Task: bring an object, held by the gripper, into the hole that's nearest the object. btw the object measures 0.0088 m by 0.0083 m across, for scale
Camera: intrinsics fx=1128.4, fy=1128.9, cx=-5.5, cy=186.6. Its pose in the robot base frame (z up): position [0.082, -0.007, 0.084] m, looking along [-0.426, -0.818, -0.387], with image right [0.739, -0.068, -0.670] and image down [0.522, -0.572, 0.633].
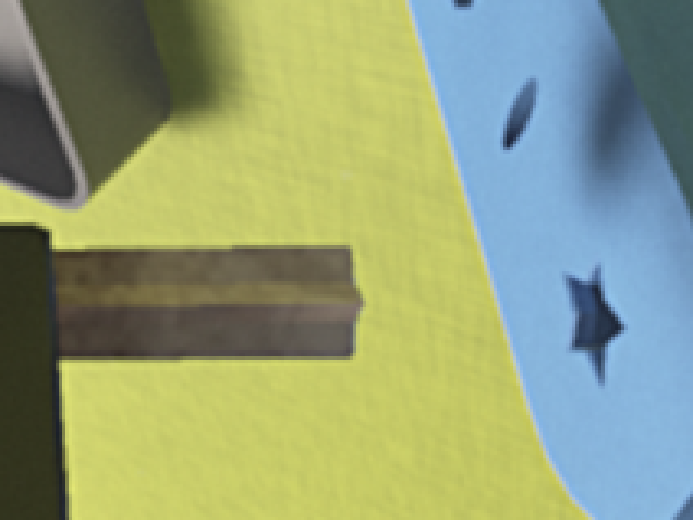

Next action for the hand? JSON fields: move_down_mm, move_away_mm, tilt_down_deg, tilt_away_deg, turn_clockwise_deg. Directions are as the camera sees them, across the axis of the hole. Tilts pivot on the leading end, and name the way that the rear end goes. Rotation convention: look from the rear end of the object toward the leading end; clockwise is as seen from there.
{"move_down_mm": 2.0, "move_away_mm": -2.6, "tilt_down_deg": 2, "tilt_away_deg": 2, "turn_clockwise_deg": 5}
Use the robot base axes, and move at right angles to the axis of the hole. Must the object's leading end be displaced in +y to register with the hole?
Yes
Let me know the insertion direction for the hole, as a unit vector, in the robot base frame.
[0.74, 0.00, -0.68]
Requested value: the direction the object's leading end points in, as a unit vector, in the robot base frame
[0.74, -0.05, -0.67]
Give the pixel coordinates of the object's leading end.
[349, 300]
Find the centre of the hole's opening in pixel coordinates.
[589, 317]
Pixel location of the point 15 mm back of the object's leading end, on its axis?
[158, 302]
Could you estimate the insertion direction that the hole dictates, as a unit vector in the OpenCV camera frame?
[1.00, -0.04, -0.05]
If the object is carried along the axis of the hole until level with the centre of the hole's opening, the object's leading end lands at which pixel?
[571, 292]
